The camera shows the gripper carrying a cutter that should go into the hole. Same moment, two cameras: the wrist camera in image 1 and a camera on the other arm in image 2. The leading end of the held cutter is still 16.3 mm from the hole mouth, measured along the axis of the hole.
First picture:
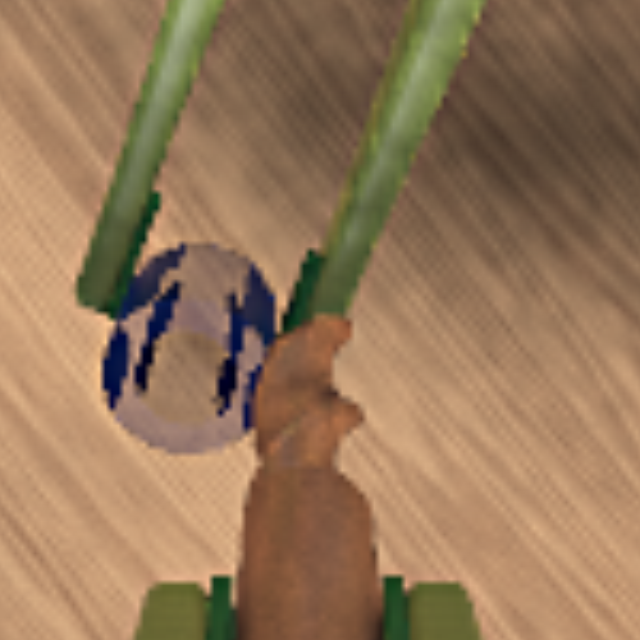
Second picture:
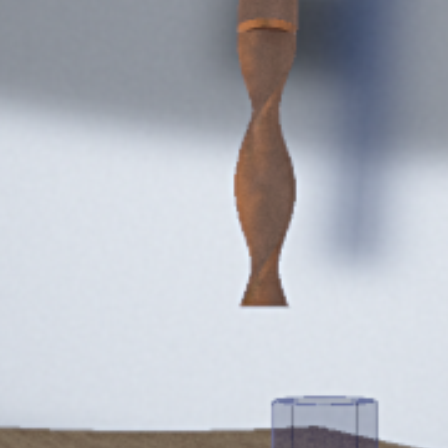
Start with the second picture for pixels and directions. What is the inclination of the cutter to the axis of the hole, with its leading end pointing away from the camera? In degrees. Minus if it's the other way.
0.9
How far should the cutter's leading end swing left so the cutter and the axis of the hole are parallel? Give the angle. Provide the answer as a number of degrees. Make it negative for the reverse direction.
0.5
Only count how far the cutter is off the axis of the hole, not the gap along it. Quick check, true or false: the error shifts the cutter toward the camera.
True
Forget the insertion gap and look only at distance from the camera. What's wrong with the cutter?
Too close to the camera.
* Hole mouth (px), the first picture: (185, 378)
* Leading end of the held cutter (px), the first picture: (307, 345)
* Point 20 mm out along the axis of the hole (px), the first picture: (171, 443)
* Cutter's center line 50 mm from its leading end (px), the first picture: (308, 540)
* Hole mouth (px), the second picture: (324, 400)
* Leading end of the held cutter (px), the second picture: (264, 307)
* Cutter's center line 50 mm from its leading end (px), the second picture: (267, 13)
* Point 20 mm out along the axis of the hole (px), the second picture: (324, 288)
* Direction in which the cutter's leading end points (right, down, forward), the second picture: [0.01, 0.97, -0.25]
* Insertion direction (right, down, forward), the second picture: [0.00, 0.96, -0.27]
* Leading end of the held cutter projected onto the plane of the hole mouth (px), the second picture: (264, 408)
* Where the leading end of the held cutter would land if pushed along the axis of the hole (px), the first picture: (310, 298)
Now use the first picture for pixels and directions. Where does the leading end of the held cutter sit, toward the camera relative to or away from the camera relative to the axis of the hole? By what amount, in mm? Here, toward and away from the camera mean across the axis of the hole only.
Toward, 11.4 mm
